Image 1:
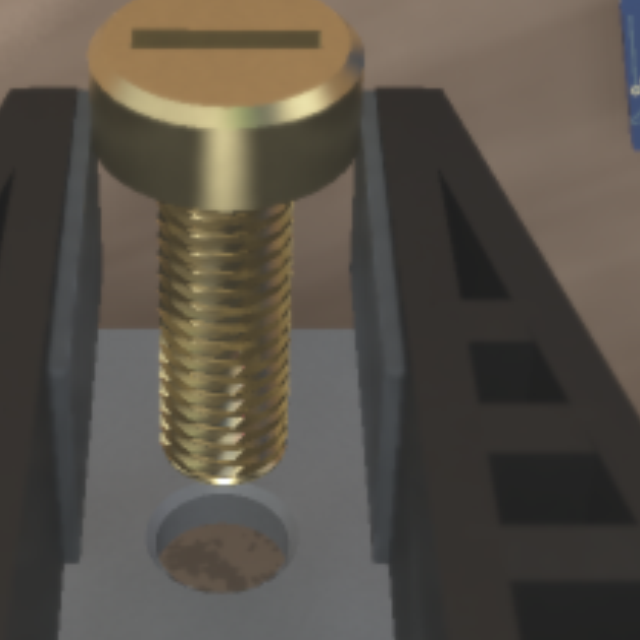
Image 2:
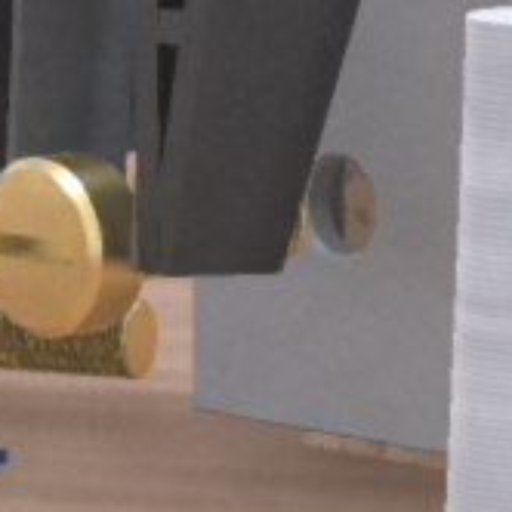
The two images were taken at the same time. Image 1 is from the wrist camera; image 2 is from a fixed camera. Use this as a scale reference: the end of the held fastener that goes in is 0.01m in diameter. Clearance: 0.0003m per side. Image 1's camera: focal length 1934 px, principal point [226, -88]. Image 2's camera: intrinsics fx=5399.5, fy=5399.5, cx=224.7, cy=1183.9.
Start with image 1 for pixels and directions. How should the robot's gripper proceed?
It's lined up and straight, so slide it straight in.
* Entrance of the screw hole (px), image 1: [222, 534]
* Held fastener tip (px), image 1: [224, 443]
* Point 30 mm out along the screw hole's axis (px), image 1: [221, 228]
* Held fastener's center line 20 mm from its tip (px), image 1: [225, 234]
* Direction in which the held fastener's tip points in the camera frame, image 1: [0.00, 0.89, 0.46]
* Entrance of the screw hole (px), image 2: [337, 207]
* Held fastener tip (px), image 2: [276, 215]
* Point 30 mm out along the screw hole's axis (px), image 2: [144, 235]
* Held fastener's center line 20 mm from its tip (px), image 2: [145, 233]
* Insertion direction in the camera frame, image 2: [0.71, -0.22, 0.67]
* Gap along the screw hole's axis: 10 mm
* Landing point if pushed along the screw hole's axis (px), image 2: [336, 207]
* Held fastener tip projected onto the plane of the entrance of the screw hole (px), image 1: [224, 535]
